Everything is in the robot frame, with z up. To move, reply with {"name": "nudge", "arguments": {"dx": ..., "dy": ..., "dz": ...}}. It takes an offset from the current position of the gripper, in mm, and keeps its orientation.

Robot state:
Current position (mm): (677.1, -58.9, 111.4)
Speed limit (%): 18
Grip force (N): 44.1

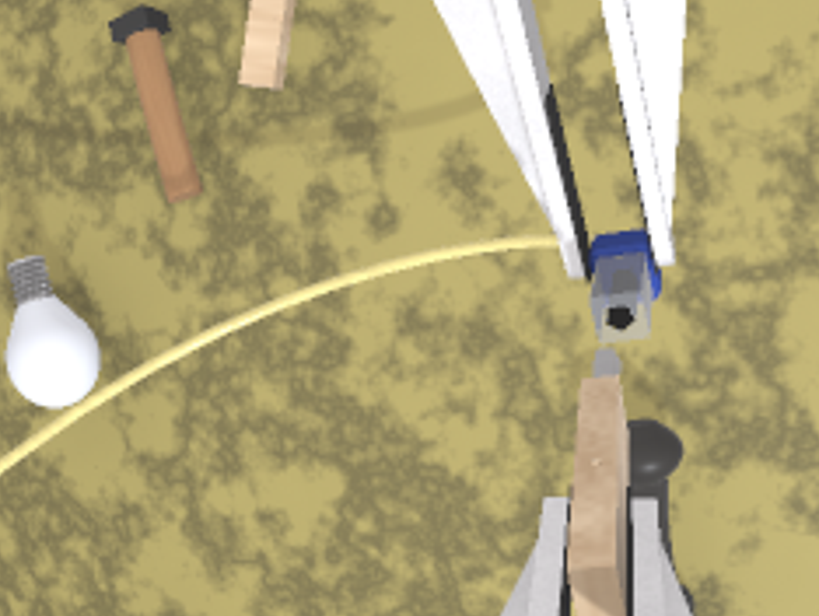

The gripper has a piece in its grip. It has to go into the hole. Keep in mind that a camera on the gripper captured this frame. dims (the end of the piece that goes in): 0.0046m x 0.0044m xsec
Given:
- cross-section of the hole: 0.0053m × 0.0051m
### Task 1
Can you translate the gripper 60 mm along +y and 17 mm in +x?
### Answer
{"name": "nudge", "arguments": {"dx": 17.0, "dy": 60.0, "dz": 0.0}}
